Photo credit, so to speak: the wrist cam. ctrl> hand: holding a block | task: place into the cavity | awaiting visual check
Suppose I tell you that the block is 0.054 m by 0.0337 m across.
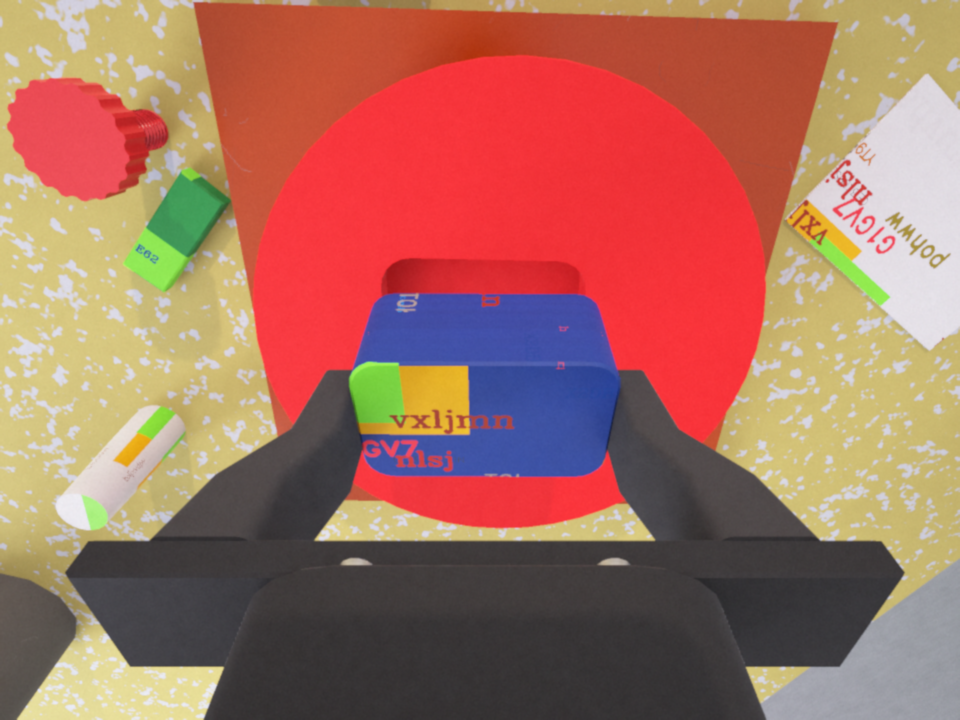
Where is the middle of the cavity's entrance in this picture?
(482, 323)
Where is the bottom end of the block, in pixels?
(485, 351)
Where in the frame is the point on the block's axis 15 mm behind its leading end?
(485, 390)
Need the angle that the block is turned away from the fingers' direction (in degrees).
5
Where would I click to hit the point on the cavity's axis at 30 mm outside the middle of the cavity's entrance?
(483, 371)
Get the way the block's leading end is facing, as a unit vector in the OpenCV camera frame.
[0.00, -0.63, 0.78]
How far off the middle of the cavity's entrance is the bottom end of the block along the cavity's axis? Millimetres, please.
28.7 mm
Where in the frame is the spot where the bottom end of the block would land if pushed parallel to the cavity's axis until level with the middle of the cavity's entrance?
(484, 307)
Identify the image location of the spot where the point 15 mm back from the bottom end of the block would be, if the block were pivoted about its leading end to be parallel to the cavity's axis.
(486, 381)
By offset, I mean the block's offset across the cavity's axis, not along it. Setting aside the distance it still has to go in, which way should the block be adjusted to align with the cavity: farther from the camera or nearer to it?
Farther
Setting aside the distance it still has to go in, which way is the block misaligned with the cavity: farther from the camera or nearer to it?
Nearer
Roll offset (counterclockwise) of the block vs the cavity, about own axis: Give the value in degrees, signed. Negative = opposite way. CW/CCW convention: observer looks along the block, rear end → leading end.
1
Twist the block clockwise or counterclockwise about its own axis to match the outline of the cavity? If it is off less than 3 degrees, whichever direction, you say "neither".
neither
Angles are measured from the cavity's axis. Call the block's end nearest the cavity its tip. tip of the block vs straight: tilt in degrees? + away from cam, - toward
-10°
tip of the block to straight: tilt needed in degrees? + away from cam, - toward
+10°
